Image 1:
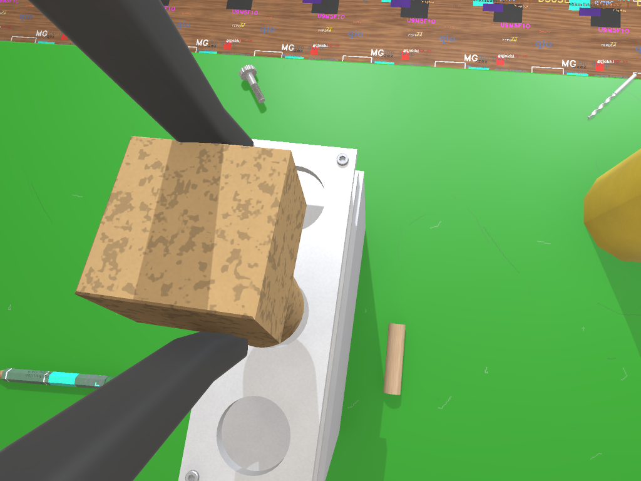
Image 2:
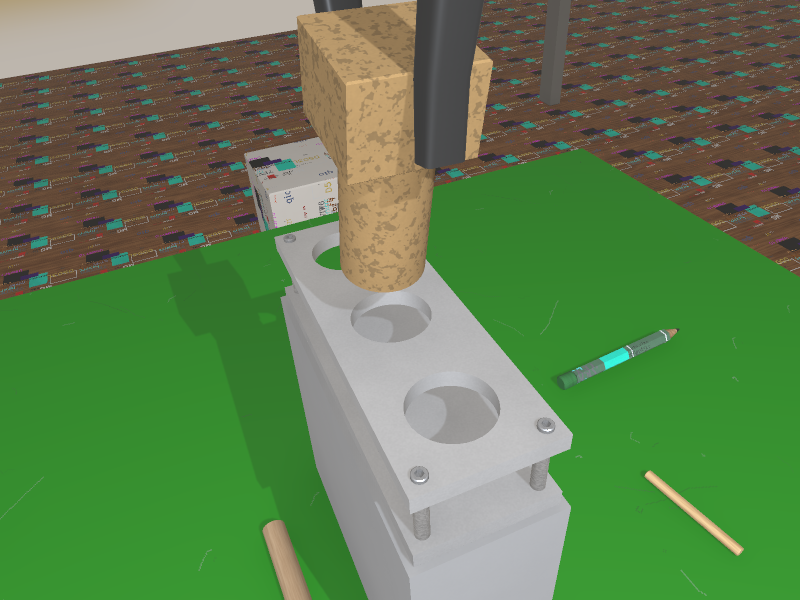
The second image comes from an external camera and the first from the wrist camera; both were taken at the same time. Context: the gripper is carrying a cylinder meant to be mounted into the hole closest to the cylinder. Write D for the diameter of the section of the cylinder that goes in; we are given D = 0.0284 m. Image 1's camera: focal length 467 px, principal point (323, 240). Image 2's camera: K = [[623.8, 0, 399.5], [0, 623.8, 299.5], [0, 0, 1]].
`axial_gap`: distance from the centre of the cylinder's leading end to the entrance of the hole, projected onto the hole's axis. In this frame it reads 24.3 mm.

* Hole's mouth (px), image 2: (391, 315)
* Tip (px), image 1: (264, 307)
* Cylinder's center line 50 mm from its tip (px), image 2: (387, 130)
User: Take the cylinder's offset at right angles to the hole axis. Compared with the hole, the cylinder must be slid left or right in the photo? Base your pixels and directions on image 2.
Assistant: Right
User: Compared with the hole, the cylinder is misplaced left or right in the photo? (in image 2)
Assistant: Left
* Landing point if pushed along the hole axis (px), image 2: (387, 317)
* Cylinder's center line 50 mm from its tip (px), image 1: (223, 260)
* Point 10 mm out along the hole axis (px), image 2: (389, 293)
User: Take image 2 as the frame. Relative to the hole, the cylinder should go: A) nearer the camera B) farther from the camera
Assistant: B
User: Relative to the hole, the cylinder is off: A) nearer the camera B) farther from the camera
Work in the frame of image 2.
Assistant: A
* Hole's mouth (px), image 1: (273, 311)
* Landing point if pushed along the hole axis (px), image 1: (277, 310)
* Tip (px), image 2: (382, 261)
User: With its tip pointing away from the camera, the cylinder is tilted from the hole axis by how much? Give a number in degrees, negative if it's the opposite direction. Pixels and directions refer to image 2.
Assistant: +9
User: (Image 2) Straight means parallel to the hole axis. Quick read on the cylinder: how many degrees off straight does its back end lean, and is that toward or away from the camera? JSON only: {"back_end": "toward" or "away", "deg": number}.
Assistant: {"back_end": "toward", "deg": 9}
